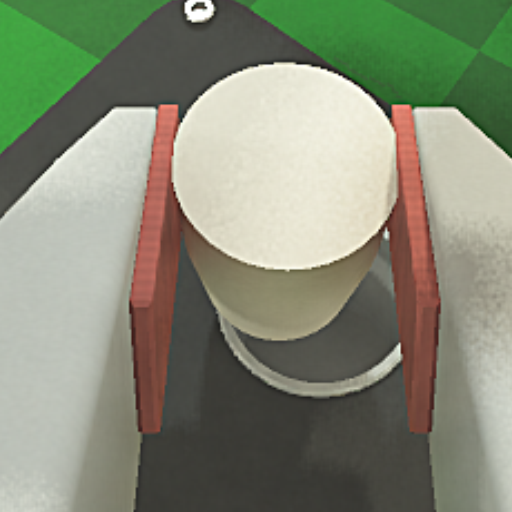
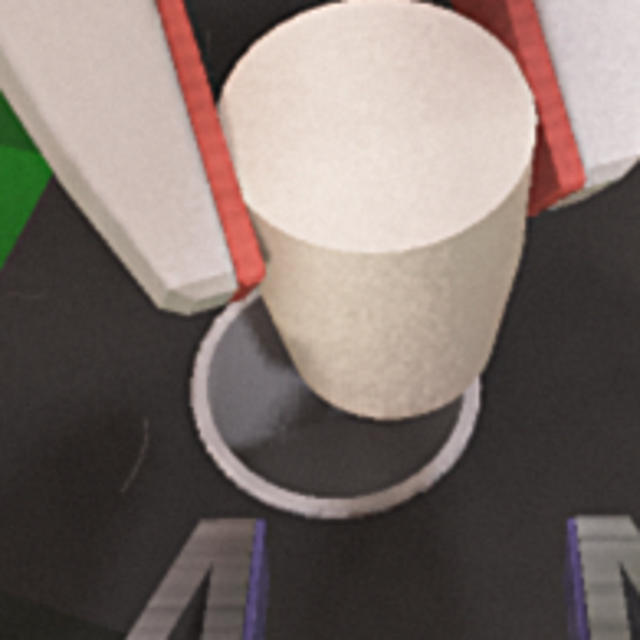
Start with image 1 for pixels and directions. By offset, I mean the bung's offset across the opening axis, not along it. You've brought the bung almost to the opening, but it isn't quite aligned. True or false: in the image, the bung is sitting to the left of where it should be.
True

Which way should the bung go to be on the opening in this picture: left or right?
right

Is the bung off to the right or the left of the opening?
It's off to the left.

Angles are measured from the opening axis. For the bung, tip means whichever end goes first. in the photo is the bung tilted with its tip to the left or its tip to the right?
left

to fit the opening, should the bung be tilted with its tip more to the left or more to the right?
right

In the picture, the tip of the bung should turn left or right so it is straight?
right

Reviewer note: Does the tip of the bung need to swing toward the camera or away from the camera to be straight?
The tip needs to swing 3° toward the camera.
